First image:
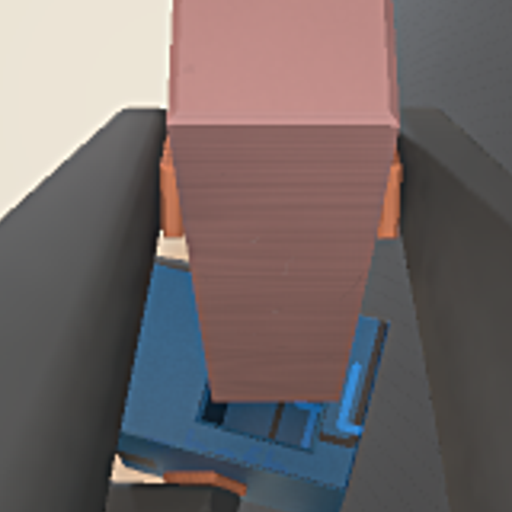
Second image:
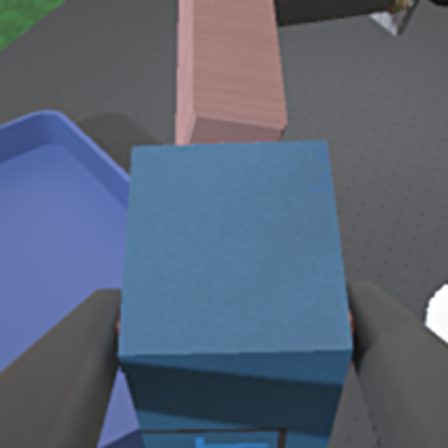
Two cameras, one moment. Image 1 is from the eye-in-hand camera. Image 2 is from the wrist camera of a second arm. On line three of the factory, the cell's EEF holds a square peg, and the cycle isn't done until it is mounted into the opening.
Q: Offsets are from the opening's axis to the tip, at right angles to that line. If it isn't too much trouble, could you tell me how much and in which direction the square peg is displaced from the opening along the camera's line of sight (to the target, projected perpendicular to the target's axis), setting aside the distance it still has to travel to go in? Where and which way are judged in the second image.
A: 1 mm away from the camera
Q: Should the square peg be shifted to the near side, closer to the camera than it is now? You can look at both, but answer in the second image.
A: Yes
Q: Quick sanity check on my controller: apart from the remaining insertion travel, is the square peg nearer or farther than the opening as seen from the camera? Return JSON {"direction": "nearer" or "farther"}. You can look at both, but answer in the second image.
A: {"direction": "farther"}
